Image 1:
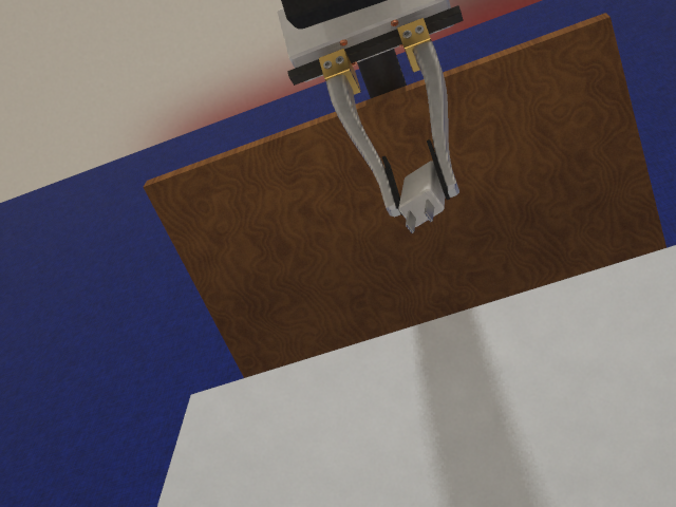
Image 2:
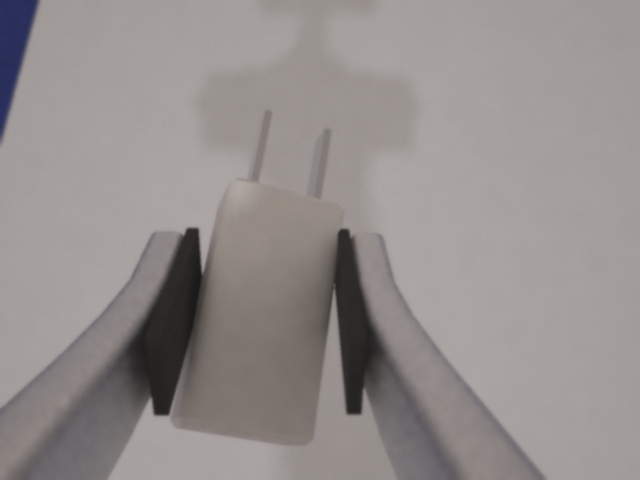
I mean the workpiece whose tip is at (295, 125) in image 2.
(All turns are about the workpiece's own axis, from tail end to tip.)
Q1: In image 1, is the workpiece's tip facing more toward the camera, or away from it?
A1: Toward
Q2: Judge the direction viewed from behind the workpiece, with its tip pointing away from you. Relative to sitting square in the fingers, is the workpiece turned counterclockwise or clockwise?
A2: Clockwise
